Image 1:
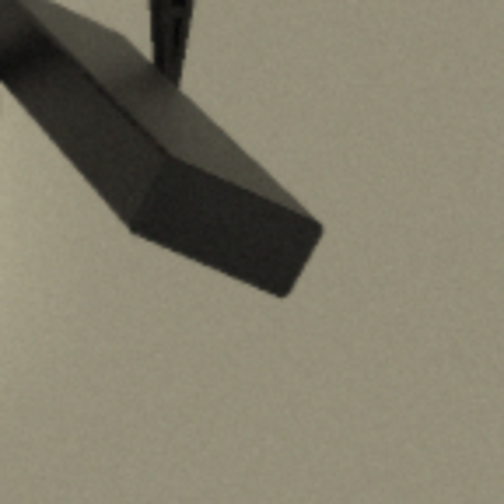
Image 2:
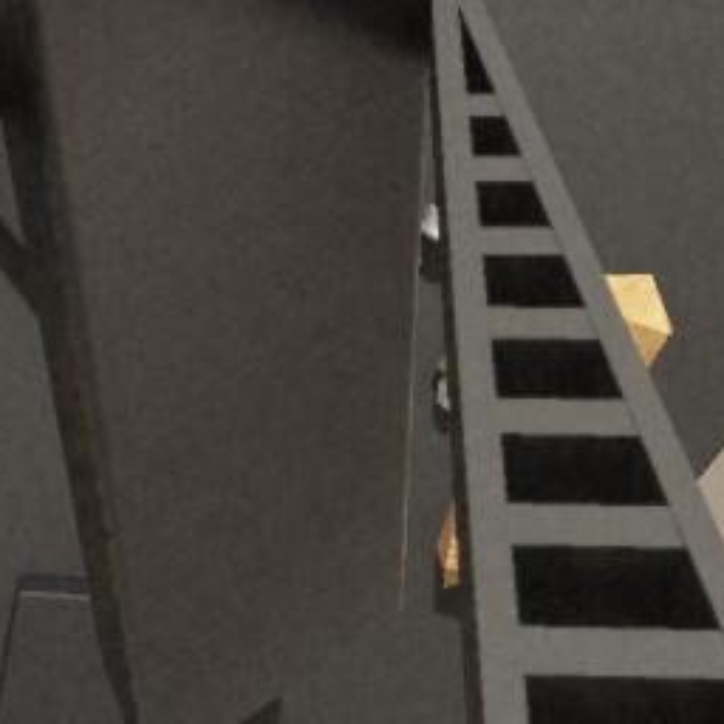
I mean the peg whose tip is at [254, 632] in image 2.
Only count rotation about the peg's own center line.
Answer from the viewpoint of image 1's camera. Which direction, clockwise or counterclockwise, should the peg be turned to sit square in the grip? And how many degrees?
counterclockwise, 32.0°
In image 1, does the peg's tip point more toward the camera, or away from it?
toward
